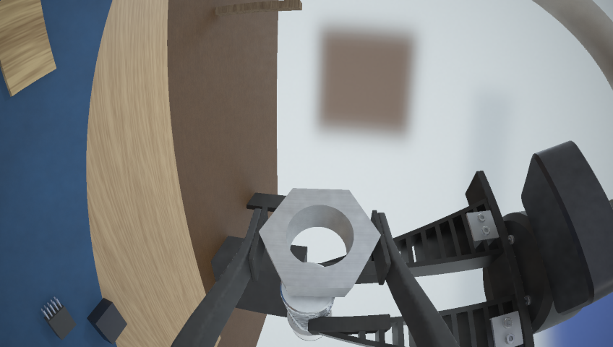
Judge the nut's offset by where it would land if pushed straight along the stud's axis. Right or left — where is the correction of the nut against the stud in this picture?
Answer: Left

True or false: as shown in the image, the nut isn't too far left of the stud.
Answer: True

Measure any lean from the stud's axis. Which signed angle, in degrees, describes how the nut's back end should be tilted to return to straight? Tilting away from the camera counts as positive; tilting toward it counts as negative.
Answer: +4.6°

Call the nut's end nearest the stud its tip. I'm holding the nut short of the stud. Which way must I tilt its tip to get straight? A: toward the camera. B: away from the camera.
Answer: A

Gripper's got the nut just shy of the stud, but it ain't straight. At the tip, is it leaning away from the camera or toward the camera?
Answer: Away

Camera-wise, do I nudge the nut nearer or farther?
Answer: nearer

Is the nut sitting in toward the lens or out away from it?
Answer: out

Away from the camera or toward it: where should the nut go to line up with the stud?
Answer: Toward it
